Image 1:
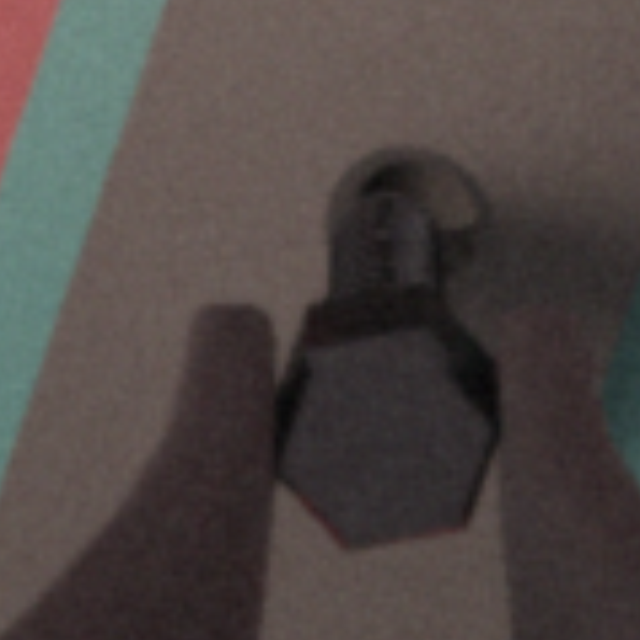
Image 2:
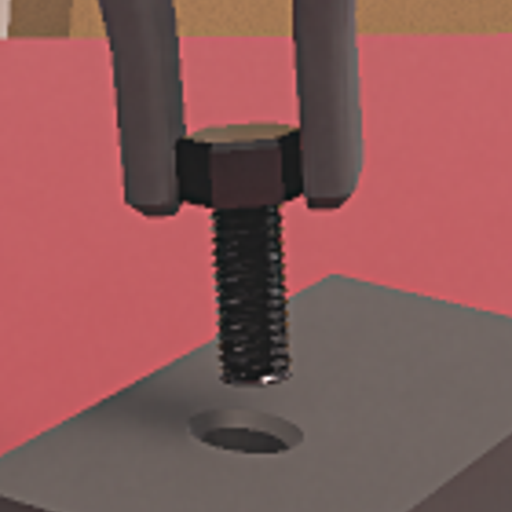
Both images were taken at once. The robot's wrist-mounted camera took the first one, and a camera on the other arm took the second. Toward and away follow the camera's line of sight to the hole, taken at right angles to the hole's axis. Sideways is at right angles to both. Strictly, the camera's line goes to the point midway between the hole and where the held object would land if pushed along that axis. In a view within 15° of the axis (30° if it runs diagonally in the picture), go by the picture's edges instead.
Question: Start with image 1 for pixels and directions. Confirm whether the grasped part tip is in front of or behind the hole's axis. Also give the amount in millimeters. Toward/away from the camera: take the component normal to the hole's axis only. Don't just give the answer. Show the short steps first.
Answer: Image 1: tip at (386, 244), hole at (410, 232)
Image 2: tip at (255, 377), hole at (245, 430)
Let g be the gap along the axis, d the offset away from image 1's camera, and s the offset to the right in image 1
s ≈ -1.2 mm
In image 1 it looks 1.5 mm out along the axis: 0.38 g + 0.93 d + 0.01 s = 1.5
In image 2 it looks 5.8 mm out along the axis: 0.93 g + 0.31 d + 0.18 s = 5.8
Solving: g = 6.9 mm, d = -1.2 mm
So: In front, 1.2 mm

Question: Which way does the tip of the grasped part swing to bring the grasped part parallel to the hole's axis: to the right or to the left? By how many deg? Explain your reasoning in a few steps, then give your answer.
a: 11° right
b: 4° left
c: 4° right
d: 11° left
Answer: Tip at (386, 244)
20 mm back along its center line: (385, 391)
If it were straight, that would be at (327, 364)
The difference has a component of 64.4 px to the right
At about 16.77 px/mm, that's 64.4 / 16.77 = 3.8 mm
Its tail end leans asin(3.8 / 20) = 11° that way, so its tip points to the left
So: a

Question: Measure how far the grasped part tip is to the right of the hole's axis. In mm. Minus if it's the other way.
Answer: -1.2
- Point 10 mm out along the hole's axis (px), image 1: (386, 284)
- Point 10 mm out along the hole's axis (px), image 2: (255, 344)
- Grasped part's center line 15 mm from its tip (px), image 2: (247, 239)
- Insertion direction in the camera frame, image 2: [-0.05, 0.93, 0.37]
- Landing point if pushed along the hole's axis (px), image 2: (248, 436)
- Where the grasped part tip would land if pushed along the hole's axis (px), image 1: (402, 209)

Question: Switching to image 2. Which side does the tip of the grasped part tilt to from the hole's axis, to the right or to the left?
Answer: Right

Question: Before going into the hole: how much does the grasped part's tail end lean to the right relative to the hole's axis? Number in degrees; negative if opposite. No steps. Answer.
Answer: -10
